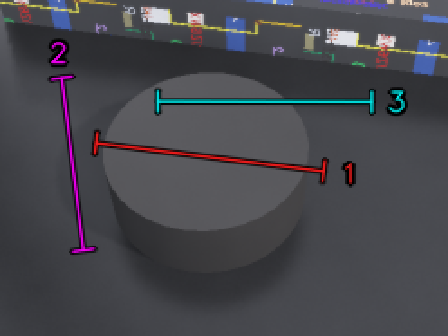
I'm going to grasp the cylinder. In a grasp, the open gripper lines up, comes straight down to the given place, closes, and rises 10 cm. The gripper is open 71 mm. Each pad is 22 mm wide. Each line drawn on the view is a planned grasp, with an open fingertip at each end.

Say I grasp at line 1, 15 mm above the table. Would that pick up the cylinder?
Yes
